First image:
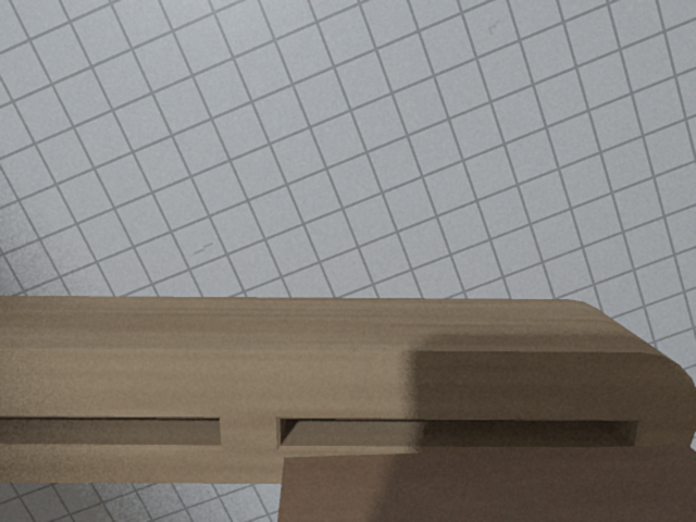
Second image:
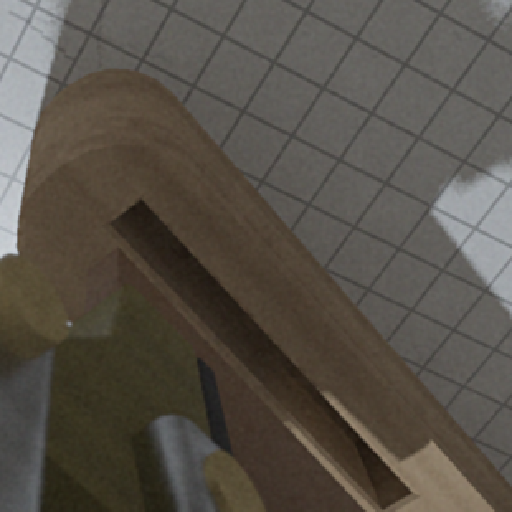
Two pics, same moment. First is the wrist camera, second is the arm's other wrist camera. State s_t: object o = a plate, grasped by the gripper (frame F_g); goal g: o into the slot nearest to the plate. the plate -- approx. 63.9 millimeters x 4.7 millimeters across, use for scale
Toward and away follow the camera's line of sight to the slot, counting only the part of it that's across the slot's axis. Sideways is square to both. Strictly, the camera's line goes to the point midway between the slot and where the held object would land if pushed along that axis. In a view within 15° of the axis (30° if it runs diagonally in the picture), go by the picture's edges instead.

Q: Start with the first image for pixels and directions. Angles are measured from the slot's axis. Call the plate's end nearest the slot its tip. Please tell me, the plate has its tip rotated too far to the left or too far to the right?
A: Too far to the left.
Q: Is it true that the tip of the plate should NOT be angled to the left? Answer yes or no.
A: yes
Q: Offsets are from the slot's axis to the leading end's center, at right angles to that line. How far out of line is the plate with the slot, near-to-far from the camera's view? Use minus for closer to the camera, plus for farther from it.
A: -1.3 mm
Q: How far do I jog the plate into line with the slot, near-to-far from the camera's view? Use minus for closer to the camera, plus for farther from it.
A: +1.3 mm
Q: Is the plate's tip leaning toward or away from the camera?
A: It's leaning toward the camera.
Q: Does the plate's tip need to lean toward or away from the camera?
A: It needs to lean away from the camera.
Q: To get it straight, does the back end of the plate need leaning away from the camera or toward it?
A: Toward the camera
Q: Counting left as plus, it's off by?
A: -2.8 mm
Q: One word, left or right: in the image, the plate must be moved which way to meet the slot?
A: left
